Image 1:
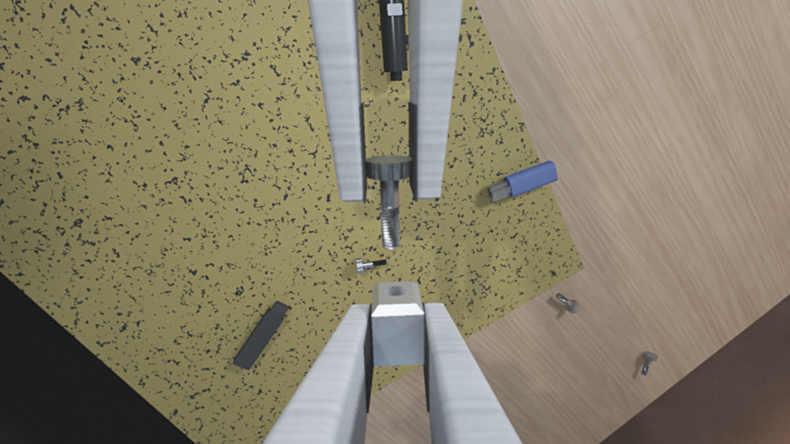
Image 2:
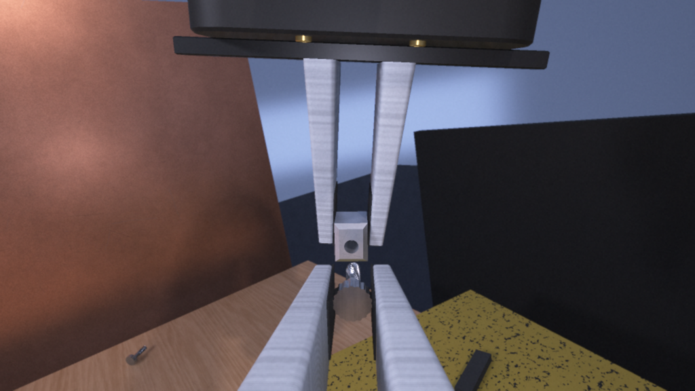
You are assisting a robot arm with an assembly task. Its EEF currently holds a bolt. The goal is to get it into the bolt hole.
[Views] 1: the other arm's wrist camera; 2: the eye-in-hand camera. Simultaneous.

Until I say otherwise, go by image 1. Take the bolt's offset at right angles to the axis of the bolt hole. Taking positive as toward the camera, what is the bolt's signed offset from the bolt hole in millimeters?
-3.6 mm
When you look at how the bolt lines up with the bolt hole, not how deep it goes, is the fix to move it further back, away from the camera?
No
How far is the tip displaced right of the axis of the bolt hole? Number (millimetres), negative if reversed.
-1.0
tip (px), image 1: (390, 246)
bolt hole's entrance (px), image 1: (395, 290)
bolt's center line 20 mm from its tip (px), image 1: (388, 172)
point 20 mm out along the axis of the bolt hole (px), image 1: (393, 220)
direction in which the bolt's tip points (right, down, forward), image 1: [0.02, 0.95, 0.33]
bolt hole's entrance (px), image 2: (351, 246)
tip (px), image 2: (353, 268)
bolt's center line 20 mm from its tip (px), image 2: (352, 298)
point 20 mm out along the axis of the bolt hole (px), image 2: (350, 270)
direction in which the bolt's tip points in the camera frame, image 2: [0.03, -0.25, 0.97]
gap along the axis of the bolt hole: 11.5 mm
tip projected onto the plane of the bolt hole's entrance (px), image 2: (353, 255)
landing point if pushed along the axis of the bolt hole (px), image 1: (392, 284)
